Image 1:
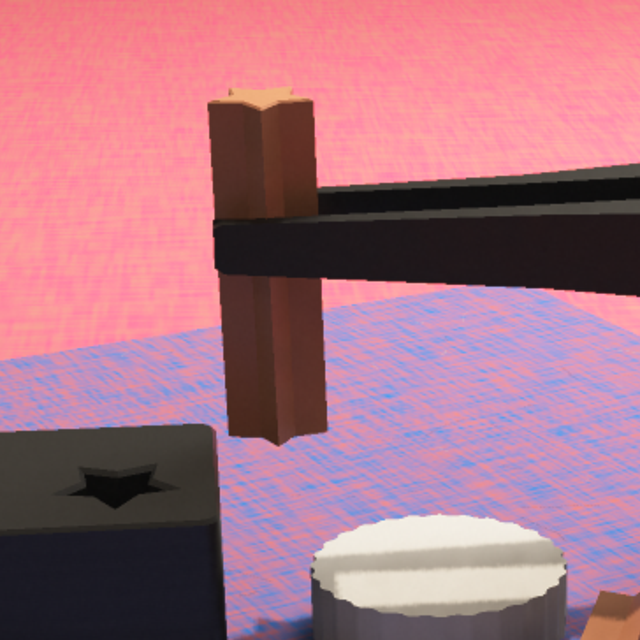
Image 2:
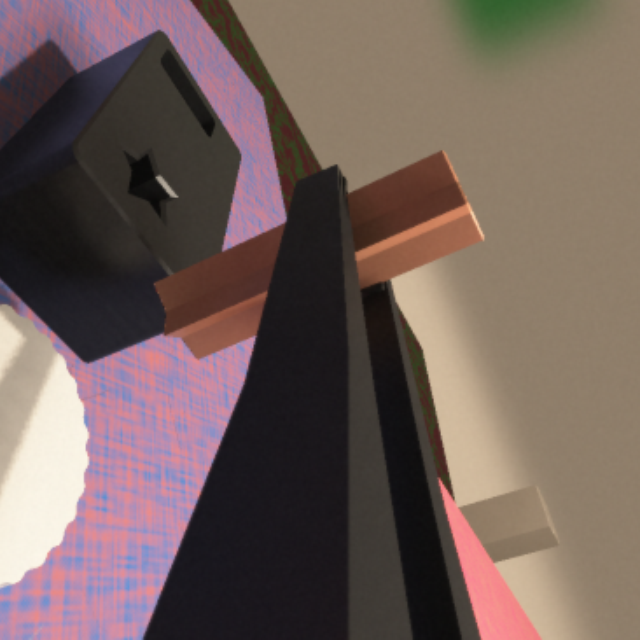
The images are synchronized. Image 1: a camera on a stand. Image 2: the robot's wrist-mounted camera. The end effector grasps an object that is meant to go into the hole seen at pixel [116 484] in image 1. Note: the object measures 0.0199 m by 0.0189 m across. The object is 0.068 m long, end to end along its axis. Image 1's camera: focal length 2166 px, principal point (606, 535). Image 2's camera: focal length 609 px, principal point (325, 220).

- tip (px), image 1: (278, 429)
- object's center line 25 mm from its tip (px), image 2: (276, 274)
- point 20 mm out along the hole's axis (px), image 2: (217, 149)
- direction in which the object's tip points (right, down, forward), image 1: [-0.01, 0.91, 0.41]
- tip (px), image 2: (179, 316)
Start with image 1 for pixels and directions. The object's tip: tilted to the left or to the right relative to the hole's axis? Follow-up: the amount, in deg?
1 degree right
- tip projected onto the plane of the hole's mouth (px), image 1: (278, 440)
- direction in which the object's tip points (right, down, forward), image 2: [-0.89, 0.40, 0.22]
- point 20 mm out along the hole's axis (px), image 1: (109, 386)
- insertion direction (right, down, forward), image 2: [-0.90, 0.38, 0.22]
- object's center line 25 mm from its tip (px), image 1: (272, 312)
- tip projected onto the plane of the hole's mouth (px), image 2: (171, 320)
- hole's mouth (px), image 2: (149, 181)
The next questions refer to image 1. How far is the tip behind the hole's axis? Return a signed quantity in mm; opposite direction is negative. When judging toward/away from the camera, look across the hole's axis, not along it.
20
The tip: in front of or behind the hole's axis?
behind
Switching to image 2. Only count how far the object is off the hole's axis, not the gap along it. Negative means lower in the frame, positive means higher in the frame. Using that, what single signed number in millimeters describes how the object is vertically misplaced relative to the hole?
-33 mm
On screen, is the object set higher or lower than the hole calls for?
lower
